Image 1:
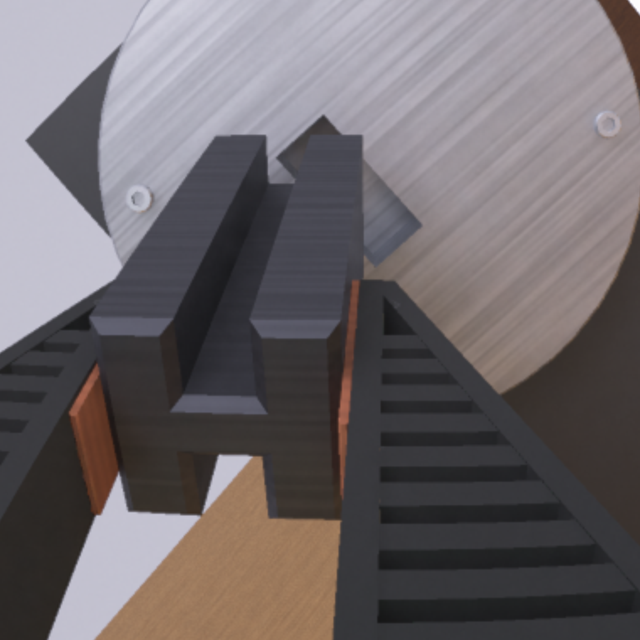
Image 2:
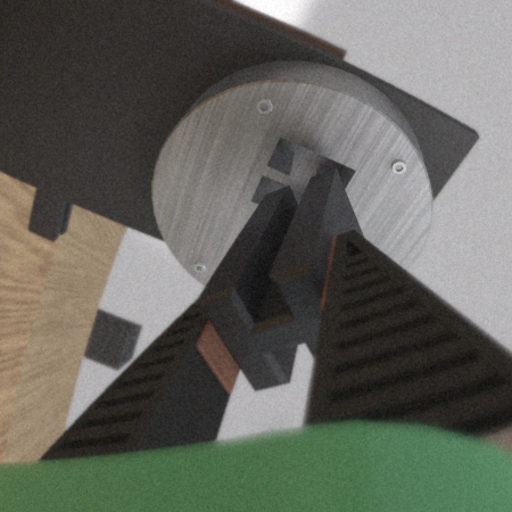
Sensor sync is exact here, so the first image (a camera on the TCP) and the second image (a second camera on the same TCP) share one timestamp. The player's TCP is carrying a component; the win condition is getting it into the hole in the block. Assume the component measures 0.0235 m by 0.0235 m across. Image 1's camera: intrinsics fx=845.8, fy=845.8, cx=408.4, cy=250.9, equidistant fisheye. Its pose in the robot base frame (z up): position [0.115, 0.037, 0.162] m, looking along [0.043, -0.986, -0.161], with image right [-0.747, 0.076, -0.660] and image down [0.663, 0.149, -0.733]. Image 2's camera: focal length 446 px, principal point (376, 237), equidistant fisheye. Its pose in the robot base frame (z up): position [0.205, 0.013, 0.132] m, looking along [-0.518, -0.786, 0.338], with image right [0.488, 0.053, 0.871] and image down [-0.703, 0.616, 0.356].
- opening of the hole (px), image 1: (317, 220)
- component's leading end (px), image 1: (291, 201)
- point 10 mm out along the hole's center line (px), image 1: (316, 226)
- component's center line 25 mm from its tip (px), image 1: (272, 264)
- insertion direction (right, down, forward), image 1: [-0.08, -0.15, 0.99]
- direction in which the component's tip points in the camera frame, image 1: [-0.02, -0.39, 0.92]
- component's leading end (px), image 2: (315, 214)
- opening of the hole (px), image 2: (301, 186)
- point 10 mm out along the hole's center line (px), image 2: (299, 202)
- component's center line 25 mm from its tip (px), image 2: (305, 247)
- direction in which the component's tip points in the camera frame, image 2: [-0.02, -0.39, 0.92]
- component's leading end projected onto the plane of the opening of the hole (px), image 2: (317, 193)
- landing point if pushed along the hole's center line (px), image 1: (296, 195)

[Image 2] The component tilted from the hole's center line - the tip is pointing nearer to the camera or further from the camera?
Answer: further

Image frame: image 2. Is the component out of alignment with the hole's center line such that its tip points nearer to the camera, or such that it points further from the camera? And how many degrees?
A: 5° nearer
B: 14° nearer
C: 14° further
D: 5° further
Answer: C

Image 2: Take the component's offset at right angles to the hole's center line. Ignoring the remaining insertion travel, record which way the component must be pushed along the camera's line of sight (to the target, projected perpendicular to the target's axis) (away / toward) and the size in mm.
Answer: Toward, 1.9 mm

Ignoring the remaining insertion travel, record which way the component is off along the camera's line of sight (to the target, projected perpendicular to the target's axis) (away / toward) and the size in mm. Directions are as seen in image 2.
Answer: Away, 1.9 mm

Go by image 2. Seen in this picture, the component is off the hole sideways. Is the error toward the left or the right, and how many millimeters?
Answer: Toward the right, 5.5 mm

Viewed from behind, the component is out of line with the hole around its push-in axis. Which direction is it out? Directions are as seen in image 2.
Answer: Clockwise

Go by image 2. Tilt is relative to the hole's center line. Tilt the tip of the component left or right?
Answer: Left

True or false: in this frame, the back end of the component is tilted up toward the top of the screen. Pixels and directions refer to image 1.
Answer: False

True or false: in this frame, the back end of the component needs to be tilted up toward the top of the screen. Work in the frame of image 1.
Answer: True

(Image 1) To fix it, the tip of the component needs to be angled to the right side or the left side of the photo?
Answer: It needs to be angled to the left side.
